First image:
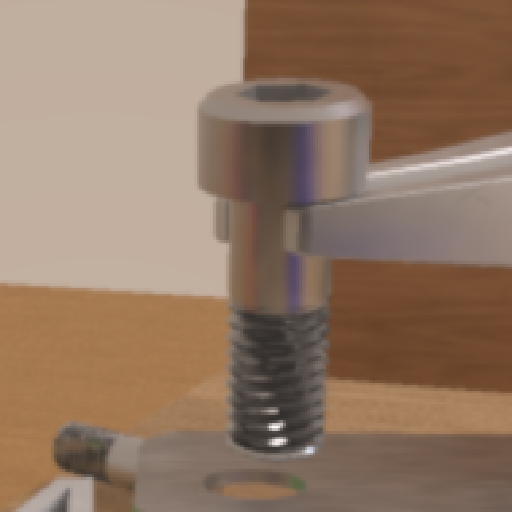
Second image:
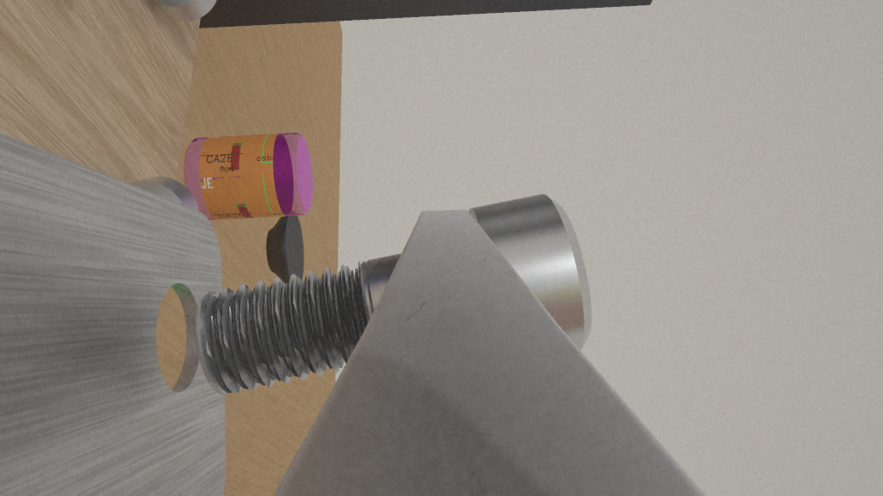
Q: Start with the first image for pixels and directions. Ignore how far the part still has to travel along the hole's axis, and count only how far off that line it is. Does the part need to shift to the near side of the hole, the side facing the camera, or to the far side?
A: near

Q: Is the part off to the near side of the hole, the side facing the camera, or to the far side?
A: far

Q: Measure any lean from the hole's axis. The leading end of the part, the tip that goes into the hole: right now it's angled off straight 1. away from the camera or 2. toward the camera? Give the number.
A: 1

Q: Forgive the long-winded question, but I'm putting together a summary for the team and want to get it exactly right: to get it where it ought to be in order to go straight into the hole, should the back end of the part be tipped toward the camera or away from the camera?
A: Away

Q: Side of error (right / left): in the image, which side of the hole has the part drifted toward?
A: Right

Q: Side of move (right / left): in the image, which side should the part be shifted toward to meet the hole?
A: Left

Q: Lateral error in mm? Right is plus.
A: 4.0 mm
